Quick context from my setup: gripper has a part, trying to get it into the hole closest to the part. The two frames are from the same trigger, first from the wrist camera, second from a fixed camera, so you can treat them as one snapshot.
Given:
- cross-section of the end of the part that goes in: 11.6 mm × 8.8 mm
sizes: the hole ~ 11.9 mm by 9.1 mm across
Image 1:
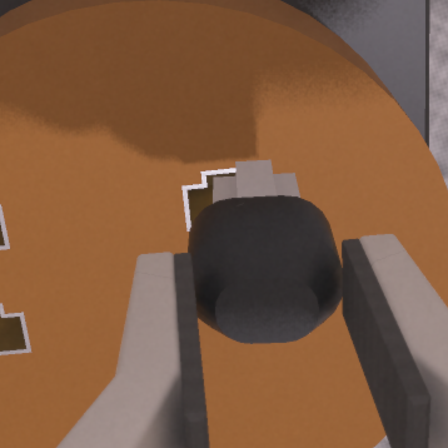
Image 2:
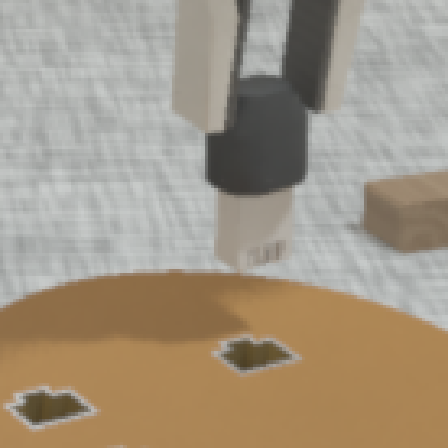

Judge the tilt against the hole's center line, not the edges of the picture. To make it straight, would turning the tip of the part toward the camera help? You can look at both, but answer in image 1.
Yes

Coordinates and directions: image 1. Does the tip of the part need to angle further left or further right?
Further left

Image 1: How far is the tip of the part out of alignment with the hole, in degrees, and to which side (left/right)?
3 degrees, right

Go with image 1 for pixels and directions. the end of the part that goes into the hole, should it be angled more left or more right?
left

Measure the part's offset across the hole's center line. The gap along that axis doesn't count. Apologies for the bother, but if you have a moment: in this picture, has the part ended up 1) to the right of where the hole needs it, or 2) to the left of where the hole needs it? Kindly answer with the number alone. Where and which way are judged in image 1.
1

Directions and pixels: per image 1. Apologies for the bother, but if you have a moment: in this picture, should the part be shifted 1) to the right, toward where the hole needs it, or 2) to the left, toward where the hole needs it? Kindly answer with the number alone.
2

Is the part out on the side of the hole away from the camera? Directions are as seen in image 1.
No

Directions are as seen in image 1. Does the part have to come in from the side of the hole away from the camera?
No

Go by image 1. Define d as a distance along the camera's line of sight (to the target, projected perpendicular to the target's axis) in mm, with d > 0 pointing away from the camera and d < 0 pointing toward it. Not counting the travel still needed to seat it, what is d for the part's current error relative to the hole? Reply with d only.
-8
